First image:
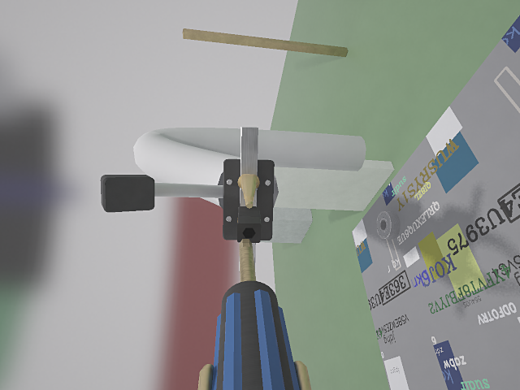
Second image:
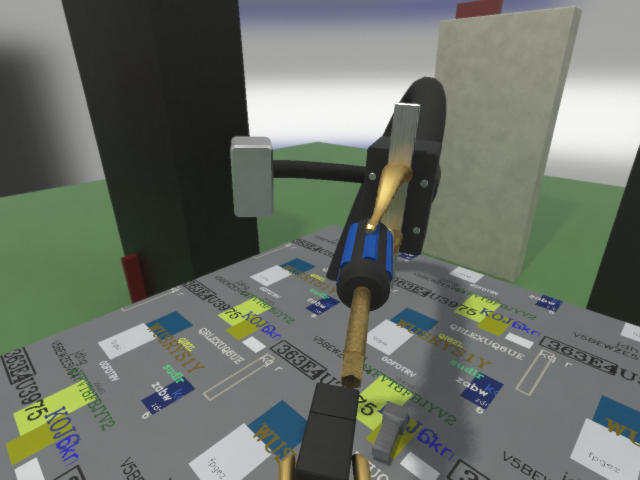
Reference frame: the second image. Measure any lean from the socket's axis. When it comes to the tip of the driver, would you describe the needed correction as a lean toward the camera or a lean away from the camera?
Away
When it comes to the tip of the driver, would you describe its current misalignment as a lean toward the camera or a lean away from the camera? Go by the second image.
Toward
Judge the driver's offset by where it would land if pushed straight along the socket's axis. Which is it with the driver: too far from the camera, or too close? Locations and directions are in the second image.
Too close to the camera, 2.1 mm.
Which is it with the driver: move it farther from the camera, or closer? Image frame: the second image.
Move it farther from the camera, 2.1 mm.
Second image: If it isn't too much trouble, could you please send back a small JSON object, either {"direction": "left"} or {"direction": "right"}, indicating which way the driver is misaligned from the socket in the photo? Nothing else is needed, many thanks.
{"direction": "right"}
